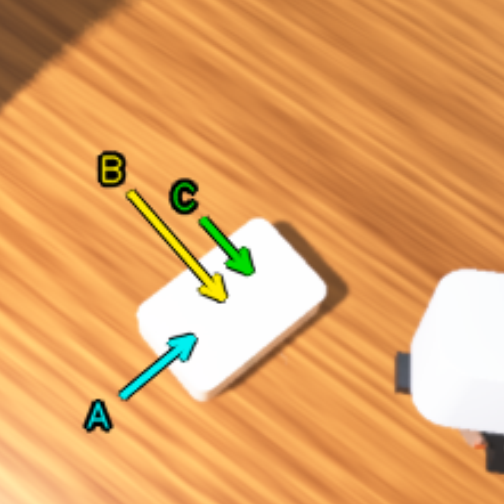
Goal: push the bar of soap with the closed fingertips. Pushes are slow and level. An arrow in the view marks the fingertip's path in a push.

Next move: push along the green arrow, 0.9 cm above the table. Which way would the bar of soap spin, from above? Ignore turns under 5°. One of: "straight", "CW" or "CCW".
CW
